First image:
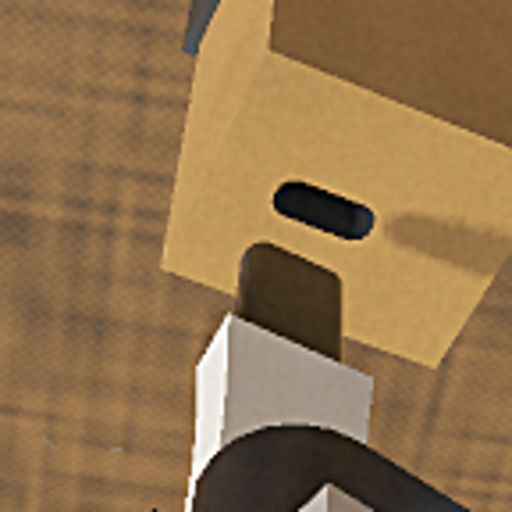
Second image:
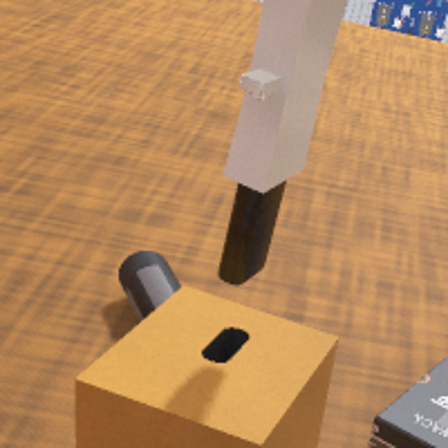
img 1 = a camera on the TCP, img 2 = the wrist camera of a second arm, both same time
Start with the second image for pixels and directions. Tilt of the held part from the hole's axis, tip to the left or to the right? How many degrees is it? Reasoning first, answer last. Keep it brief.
Tip at [241, 271]
30 mm back along its center line: [293, 56]
If it were straight, that would be at [266, 50]
The difference has a component of 27.7 px to the right
At about 8.55 px/mm, that's 27.7 / 8.55 = 3.2 mm
Its rear end leans asin(3.2 / 30) = 6° that way, so its tip points to the left
So: 6° left
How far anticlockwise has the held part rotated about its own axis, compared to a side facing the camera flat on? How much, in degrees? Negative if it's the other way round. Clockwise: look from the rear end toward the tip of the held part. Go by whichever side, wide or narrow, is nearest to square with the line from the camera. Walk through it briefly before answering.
Across its tip, its midline runs from [229, 265] to [252, 276]
Square to the camera, that would run from [228, 267] to [254, 274]
So it's rolled about 22° clockwise
So: -22
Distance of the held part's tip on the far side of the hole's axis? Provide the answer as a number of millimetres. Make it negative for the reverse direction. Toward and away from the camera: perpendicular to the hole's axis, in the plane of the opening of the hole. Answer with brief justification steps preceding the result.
The second image: tip at [241, 271], hole at [226, 344]
The first image: tip at [292, 273], hole at [323, 210]
Let g be the gap along the axis, d the offset away from the second image's camera, and s the offset to the right in the second image
s ≈ 0.9 mm
In the second image it looks 10.3 mm out along the axis: 0.83 g + 0.56 d = 10.3
In the first image it looks -2.5 mm across the axis (right is positive): -1.0 d + 0.01 s = -2.5
Solving: g = 10.7 mm, d = 2.5 mm
So: 2.5
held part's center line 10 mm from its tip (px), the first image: [288, 337]
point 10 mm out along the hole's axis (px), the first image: [321, 277]
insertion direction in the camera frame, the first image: [0.01, -0.54, 0.84]
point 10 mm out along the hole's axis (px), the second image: [232, 284]
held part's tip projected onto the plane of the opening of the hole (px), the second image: [233, 335]
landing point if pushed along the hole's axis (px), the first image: [297, 201]
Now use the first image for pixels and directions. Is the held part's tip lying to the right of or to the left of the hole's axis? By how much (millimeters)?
2.5 mm left
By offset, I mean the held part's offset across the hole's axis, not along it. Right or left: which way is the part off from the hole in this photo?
It's off to the left.
